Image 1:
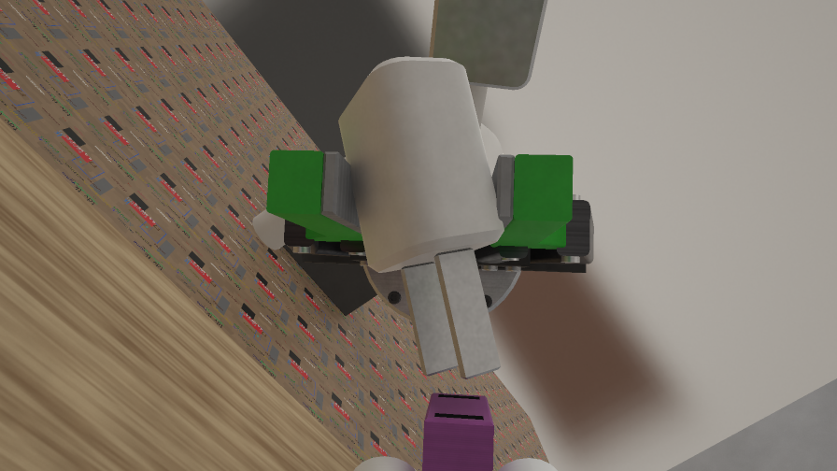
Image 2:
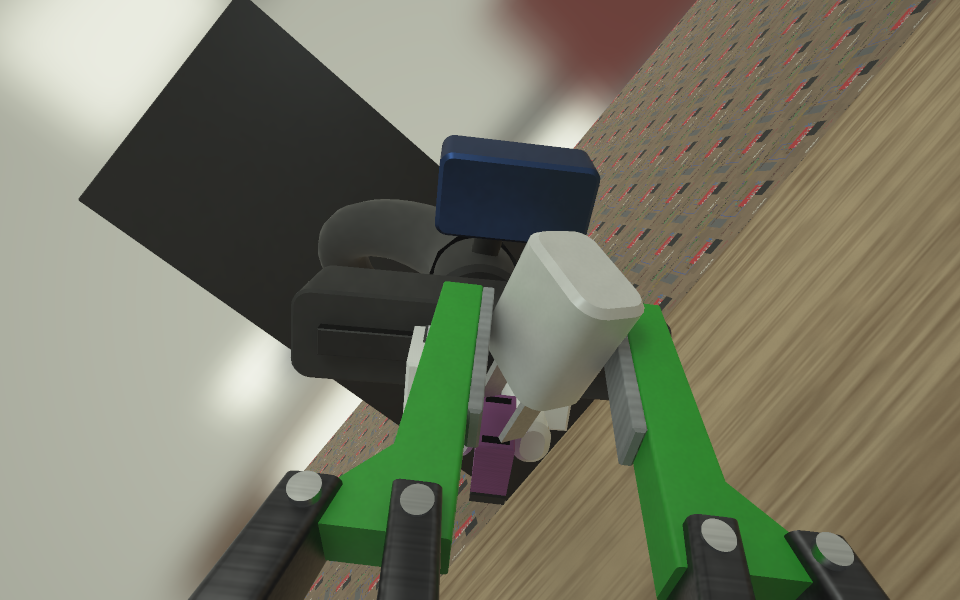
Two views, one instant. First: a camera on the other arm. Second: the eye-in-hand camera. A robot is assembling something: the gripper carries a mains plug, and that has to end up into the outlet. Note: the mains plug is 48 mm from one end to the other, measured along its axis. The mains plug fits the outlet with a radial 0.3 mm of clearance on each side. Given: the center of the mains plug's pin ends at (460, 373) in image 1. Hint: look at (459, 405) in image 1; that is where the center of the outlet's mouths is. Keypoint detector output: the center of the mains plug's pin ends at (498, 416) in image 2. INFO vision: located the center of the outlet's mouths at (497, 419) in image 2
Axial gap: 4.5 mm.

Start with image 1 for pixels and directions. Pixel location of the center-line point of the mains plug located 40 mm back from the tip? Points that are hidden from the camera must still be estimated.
(407, 136)

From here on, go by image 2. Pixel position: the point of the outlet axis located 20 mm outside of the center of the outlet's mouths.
(506, 363)

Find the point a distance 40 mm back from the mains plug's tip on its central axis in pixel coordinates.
(569, 298)

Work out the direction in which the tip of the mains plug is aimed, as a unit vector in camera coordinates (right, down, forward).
[-0.33, 0.72, 0.61]

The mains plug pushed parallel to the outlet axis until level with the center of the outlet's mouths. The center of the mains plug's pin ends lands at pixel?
(496, 427)

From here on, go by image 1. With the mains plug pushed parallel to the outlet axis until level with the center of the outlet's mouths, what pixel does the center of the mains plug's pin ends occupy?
(459, 401)

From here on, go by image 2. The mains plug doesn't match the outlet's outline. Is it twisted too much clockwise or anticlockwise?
anticlockwise

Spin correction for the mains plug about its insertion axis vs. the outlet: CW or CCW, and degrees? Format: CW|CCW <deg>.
CW 31

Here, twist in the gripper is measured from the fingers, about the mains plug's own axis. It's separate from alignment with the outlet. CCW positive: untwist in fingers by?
-31°

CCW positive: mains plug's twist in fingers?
+31°

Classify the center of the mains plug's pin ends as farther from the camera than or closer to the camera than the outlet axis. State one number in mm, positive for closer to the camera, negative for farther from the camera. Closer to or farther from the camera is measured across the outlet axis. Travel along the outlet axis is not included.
+2.6
